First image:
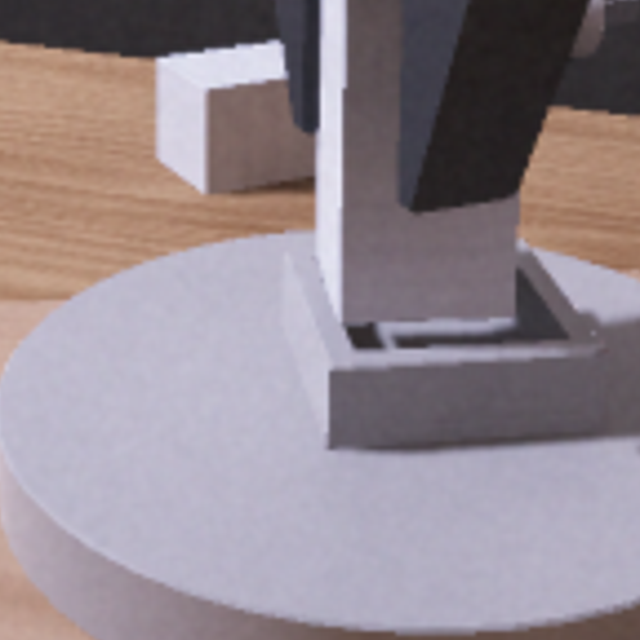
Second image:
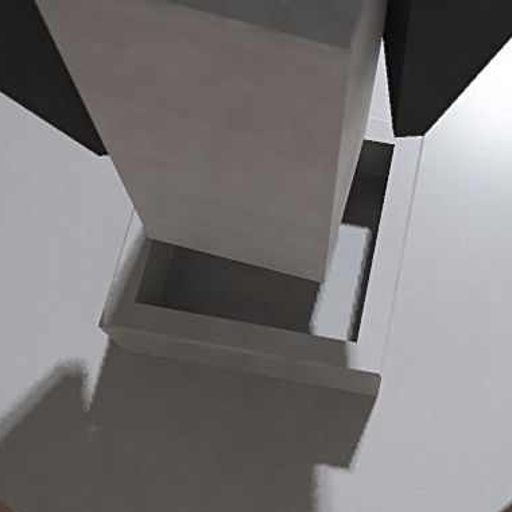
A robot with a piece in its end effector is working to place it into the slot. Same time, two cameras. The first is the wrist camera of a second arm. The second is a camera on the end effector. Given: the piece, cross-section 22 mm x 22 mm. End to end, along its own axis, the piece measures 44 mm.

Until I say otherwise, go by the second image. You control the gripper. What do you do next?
Swing the piece's top 4° left, pivoting on its tip. Twist it 3° counterclockwise, as seen from its top. Shift the piece 0.4 cm closer to the camera. Then slide it straight in.
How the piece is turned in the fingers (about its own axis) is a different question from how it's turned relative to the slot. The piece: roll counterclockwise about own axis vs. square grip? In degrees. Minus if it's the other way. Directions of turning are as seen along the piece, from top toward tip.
-18
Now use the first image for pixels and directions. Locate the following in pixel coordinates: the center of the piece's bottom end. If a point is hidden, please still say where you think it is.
(411, 289)
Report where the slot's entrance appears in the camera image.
(436, 297)
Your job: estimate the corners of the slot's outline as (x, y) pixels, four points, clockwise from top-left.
(314, 259), (507, 249), (571, 339), (354, 352)
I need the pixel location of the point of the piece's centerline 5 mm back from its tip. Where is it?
(412, 253)
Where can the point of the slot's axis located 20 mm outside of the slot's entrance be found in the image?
(444, 156)
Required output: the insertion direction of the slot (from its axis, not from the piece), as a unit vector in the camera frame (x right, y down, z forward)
[-0.03, 0.94, 0.33]
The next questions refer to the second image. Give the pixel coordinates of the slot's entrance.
(269, 220)
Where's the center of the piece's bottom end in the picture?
(261, 182)
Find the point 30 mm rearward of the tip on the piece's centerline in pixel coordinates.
(246, 19)
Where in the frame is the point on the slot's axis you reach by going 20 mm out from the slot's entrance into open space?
(249, 134)
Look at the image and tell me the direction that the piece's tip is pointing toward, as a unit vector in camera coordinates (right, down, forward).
[-0.09, 0.27, 0.96]
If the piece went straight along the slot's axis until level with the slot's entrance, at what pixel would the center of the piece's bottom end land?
(263, 191)
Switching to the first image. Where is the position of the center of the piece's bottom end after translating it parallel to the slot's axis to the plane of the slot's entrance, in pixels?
(410, 304)
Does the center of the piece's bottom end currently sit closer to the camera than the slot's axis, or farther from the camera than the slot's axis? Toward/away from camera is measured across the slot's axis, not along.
closer
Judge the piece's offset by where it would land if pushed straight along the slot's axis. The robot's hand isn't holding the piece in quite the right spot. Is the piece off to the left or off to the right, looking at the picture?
It's off to the left.
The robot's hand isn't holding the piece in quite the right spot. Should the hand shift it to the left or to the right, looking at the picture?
It should shift it to the right.
